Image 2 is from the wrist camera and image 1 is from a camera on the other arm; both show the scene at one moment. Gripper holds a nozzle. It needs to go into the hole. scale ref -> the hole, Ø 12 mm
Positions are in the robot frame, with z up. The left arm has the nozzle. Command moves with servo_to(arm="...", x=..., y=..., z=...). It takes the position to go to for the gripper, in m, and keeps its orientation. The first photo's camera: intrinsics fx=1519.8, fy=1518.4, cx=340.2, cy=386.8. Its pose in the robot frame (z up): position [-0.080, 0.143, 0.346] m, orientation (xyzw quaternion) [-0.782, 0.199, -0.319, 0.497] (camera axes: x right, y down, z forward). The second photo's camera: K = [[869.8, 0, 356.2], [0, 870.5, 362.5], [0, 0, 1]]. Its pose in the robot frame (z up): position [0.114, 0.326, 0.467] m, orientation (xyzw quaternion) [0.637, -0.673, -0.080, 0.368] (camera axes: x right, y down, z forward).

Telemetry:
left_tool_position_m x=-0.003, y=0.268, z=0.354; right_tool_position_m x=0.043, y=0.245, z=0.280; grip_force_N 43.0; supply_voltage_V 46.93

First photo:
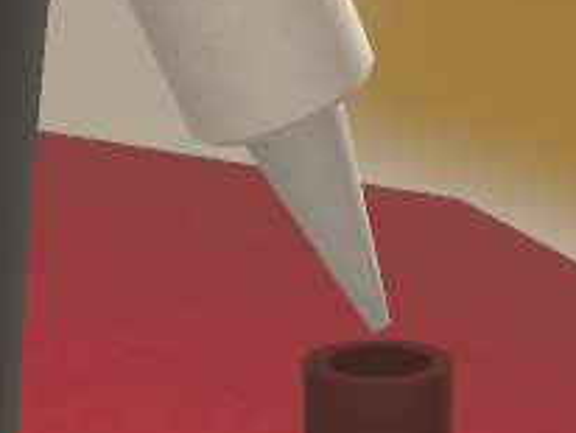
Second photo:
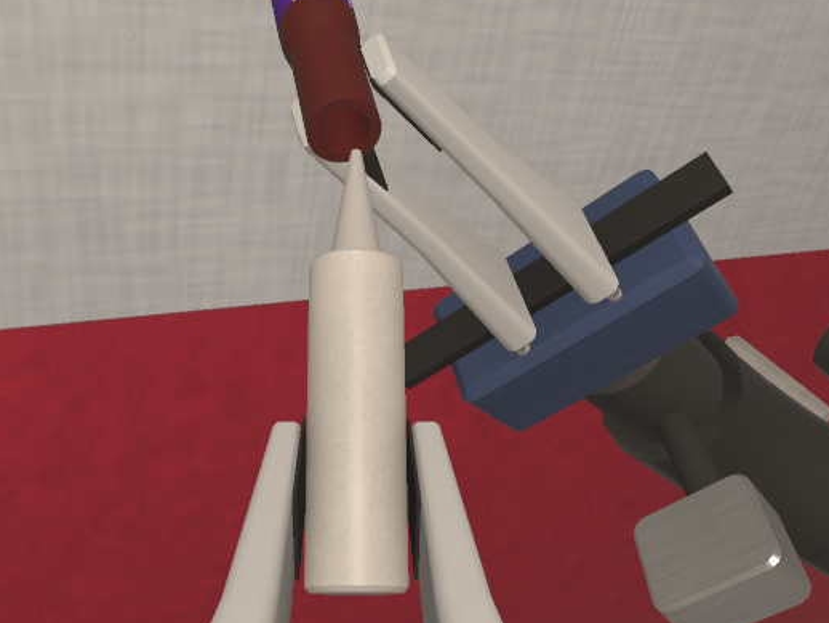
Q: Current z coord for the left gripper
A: 0.354 m
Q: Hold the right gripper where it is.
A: servo_to(arm="right", x=0.043, y=0.245, z=0.280)
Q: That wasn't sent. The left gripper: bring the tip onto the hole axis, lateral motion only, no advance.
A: servo_to(arm="left", x=-0.001, y=0.270, z=0.354)
